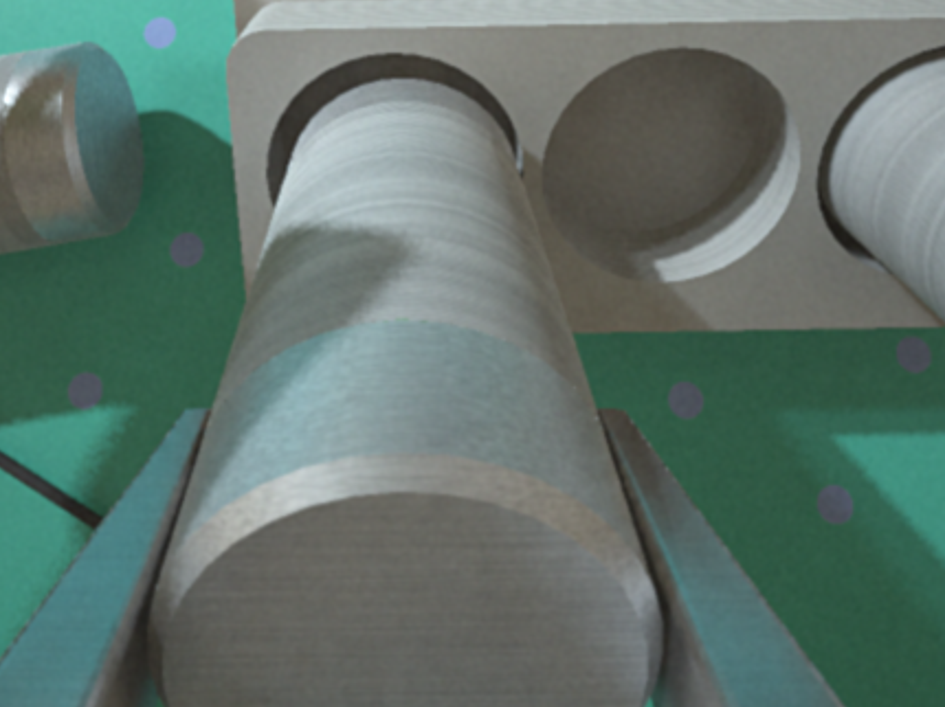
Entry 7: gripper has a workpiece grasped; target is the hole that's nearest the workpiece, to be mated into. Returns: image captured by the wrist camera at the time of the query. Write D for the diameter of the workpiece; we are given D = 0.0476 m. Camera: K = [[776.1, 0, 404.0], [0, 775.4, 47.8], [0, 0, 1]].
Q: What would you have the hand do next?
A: It's lined up and straight, so guide it straight in.

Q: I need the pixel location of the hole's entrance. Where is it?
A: (394, 175)

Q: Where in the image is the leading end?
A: (403, 182)

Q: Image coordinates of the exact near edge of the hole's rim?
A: (396, 52)

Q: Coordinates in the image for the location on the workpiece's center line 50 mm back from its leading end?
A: (403, 336)

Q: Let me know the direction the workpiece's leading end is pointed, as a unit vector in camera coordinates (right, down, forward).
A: [0.00, -0.30, 0.96]

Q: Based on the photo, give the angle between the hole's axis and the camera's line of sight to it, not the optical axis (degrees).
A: 26.3°

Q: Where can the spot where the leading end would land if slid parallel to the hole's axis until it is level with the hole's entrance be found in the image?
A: (403, 178)

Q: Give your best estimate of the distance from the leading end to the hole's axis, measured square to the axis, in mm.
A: 1.9 mm
